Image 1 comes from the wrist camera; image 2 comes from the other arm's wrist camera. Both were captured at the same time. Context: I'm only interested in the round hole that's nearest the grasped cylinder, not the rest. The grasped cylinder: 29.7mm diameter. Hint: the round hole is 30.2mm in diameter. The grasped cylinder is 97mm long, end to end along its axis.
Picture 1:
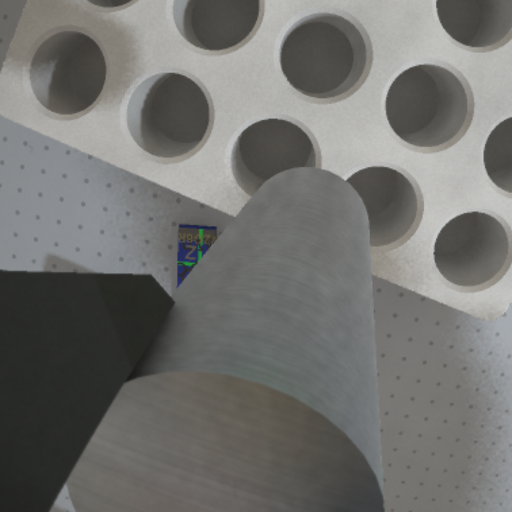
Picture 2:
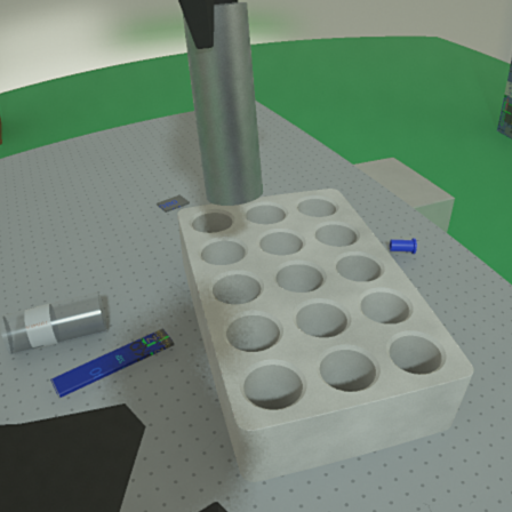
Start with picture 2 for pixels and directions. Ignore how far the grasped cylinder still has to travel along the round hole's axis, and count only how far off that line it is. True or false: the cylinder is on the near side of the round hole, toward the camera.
True

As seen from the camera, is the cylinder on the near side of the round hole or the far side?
near

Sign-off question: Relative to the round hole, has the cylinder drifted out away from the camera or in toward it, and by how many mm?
In toward the camera, 10.7 mm

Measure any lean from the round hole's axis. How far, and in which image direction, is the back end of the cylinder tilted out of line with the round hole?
4° to the left

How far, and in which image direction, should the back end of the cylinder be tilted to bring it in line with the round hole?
4° to the right

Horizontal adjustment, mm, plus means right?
-1.3 mm

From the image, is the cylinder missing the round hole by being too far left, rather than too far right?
No

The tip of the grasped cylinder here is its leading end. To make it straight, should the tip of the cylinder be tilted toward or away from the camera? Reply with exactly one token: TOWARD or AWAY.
AWAY

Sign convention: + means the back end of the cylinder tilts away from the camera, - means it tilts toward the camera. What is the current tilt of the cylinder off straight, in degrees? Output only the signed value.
+6

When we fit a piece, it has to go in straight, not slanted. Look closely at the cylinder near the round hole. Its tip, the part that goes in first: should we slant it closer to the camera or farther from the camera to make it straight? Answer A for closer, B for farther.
B
